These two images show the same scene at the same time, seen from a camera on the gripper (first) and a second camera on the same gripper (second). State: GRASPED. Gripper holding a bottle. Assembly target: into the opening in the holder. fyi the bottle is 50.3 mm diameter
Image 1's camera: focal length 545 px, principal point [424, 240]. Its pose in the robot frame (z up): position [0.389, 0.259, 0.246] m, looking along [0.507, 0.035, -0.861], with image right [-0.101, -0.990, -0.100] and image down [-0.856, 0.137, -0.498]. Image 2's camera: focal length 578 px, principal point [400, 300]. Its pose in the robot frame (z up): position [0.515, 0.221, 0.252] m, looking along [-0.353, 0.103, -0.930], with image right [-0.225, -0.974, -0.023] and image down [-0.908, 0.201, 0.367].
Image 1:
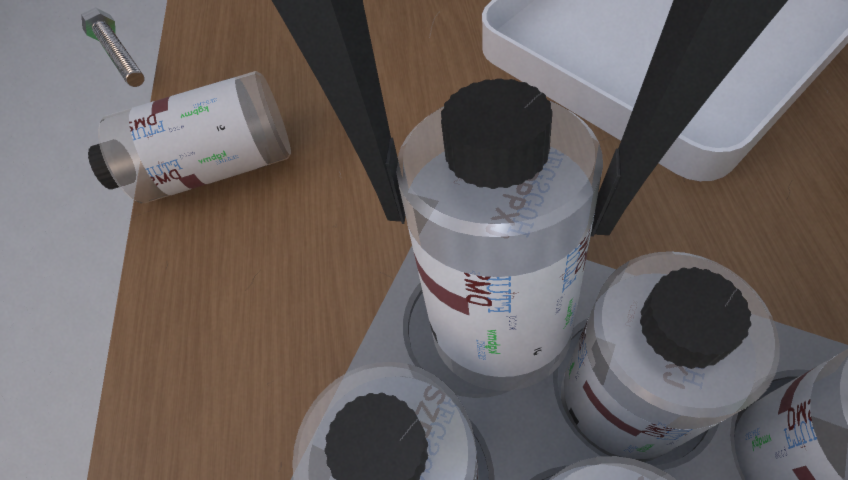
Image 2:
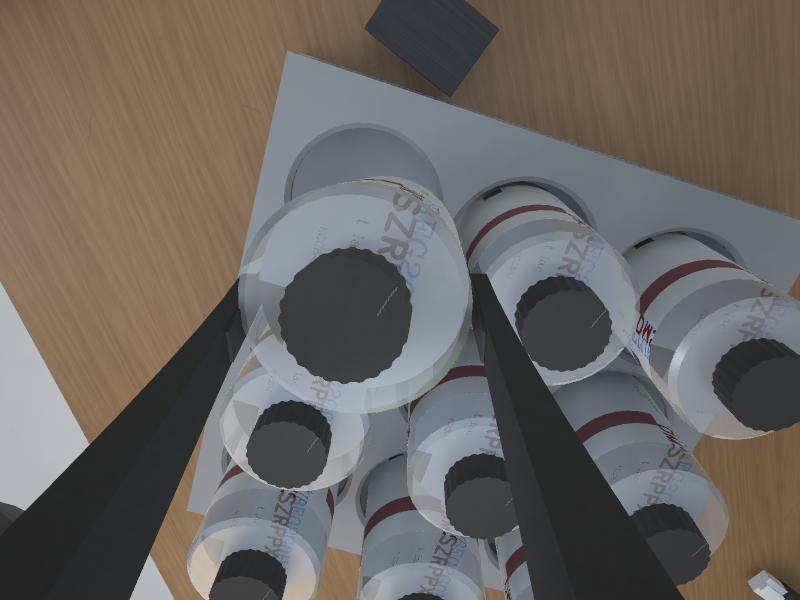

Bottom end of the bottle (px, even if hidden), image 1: [500, 327]
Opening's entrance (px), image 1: [476, 323]
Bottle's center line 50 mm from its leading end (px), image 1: [498, 244]
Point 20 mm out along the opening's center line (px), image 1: [475, 303]
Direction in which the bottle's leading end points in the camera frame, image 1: [0.12, 0.62, 0.78]
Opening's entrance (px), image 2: [363, 205]
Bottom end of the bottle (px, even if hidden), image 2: [387, 247]
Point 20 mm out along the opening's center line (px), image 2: [358, 217]
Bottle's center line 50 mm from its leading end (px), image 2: [372, 273]
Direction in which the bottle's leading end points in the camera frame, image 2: [0.06, -0.23, 0.97]
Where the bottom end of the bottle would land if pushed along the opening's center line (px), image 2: [390, 230]
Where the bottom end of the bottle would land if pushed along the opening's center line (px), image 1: [499, 348]

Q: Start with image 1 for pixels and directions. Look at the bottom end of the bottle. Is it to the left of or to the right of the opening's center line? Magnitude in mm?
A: Right, 9.6 mm

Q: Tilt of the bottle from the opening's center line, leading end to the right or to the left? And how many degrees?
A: Right, 2°

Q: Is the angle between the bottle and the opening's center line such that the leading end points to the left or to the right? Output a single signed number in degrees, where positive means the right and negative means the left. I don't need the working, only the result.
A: 2

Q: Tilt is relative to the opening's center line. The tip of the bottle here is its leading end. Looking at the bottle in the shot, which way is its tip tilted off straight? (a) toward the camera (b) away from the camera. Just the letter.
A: a

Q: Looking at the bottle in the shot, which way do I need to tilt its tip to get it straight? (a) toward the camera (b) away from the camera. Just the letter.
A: b

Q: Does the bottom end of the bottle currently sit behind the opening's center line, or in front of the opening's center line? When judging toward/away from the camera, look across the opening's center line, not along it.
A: In front

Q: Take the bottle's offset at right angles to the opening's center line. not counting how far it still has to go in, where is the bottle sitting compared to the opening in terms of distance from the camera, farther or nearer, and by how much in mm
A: nearer, 10.6 mm

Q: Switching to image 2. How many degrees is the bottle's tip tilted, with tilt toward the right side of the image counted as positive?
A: 2°

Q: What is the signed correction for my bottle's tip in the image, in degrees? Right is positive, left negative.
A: -2°
